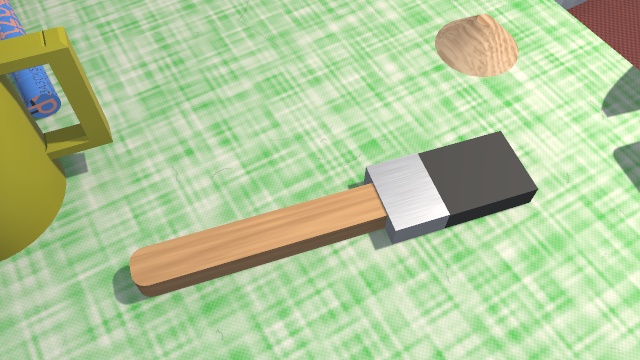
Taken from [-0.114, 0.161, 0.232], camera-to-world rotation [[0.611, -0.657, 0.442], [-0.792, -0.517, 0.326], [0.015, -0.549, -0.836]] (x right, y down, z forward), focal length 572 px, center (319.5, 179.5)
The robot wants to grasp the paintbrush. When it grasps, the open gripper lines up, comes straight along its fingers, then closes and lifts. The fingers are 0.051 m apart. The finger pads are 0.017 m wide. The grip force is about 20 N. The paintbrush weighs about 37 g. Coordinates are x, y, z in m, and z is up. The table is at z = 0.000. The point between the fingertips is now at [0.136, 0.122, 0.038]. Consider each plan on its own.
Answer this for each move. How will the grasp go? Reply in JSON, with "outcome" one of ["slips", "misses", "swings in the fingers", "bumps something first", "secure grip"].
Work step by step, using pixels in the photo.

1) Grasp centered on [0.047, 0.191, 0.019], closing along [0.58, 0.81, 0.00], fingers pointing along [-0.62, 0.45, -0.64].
Open fingertips: [453, 127] and [501, 217]
Their height above the table: 0.019 m
Way in: clear.
Between the pads: nothing. They close 0.001 m to the side of it.
Answer: {"outcome": "misses"}

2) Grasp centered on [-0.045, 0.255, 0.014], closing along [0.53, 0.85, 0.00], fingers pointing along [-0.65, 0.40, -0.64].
Open fingertips: [221, 192] and [254, 293]
Their height above the table: 0.014 m
Way in: clear.
The fingers overlap it by 0.008 m from their tips.
Width at the pads: 0.017 m
Once gripped, the pads press on it head-on.
Weight: about 37 g
Center of mass: [366, 208]
The pads can hold that.
Answer: {"outcome": "secure grip"}

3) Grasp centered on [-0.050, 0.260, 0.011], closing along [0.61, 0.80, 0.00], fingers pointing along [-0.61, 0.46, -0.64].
Open fingertips: [209, 196] and [229, 300]
Their height above the table: 0.011 m
Way in: clear.
The fingers overlap it by 0.012 m from their tips.
Width at the pads: 0.018 m
Once gripped, the pads press on it head-on.
Weight: about 37 g
Center of mass: [366, 208]
The pads can hold that.
Answer: {"outcome": "secure grip"}

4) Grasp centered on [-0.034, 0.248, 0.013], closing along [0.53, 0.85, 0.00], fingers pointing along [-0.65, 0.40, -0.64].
Open fingertips: [248, 183] and [284, 282]
Their height above the table: 0.013 m
Way in: clear.
The fingers overlap it by 0.008 m from their tips.
Width at the pads: 0.017 m
Once gripped, the pads press on it head-on.
Weight: about 37 g
Center of mass: [366, 208]
The pads can hold that.
Answer: {"outcome": "secure grip"}

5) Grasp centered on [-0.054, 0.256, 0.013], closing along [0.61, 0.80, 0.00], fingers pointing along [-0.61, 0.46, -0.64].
Open fingertips: [210, 205] and [230, 312]
Their height above the table: 0.013 m
Way in: clear.
The fingers overlap it by 0.009 m from their tips.
Width at the pads: 0.019 m
Once gripped, the pads press on it about 10° from head-on.
Weight: about 37 g
Center of mass: [366, 208]
The pads can hold that.
Answer: {"outcome": "secure grip"}

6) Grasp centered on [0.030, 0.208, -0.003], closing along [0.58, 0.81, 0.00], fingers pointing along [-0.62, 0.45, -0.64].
Open fingertips: [398, 158] and [438, 245]
Their height above the table: -0.003 m
Way in: a finger hits the table at [471, 236].
Answer: {"outcome": "bumps something first"}

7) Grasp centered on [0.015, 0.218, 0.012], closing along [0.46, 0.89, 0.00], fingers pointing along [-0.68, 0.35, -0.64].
Open fingertips: [362, 152] and [416, 239]
Their height above the table: 0.012 m
Way in: clear.
The fingers overlap it by 0.012 m from their tips.
Width at the pads: 0.036 m
Once gripped, the pads press on it about 5° from head-on.
Weight: about 37 g
Center of mass: [366, 208]
The pads can hold that.
Answer: {"outcome": "secure grip"}

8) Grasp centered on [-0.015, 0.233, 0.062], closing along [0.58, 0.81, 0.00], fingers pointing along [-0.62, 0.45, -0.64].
Open fingertips: [303, 104] and [343, 213]
Their height above the table: 0.062 m
Way in: clear.
Between the pads: nothing. They close 0.055 m to the side of it.
Answer: {"outcome": "misses"}
